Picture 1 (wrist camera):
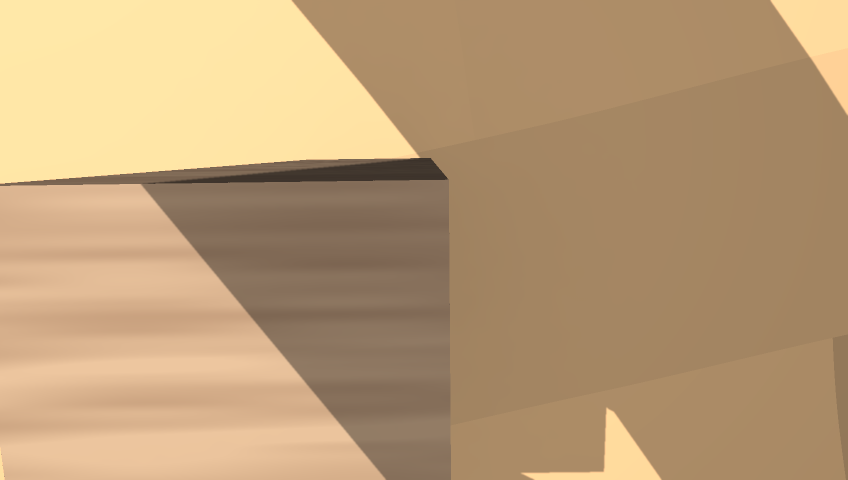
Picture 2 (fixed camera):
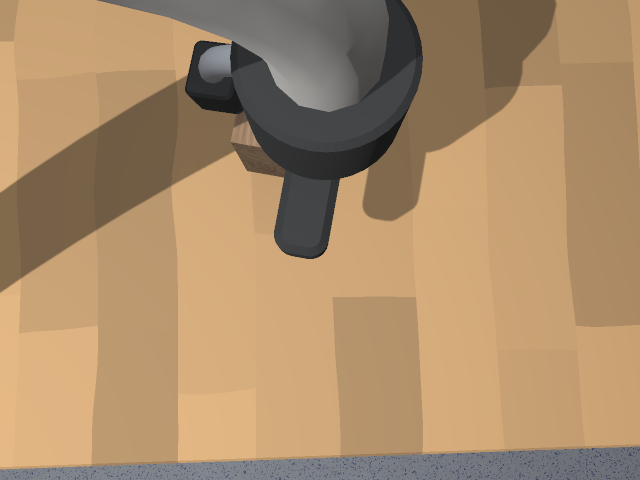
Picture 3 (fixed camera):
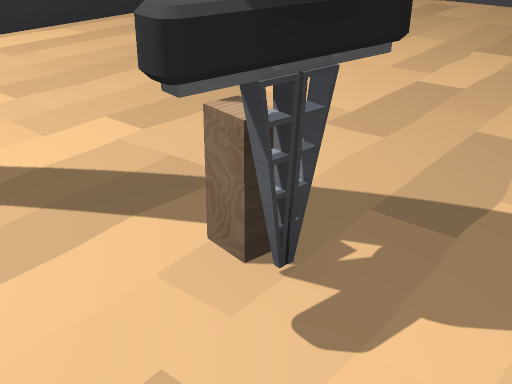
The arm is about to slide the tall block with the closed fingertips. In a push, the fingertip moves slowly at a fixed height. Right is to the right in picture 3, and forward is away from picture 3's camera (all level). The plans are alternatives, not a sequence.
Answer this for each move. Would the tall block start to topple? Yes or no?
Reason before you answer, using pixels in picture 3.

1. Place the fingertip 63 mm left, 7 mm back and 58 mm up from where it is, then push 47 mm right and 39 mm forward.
Center of mass: (241, 179)
Path: (150, 162) to (253, 133)
The push is 63 mm up, and the edge of the base is 11 mm past the center of mass.
Tipping takes table friction over about 0.2, and most tables have more.
Answer: Yes

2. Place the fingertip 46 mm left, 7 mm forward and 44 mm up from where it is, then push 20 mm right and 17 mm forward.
Center of mass: (241, 179)
Path: (192, 178) to (233, 165)
The push is 48 mm up, and the edge of the base is 11 mm past the center of mass.
Tipping takes table friction over about 0.2, and most tables have more.
Answer: Yes
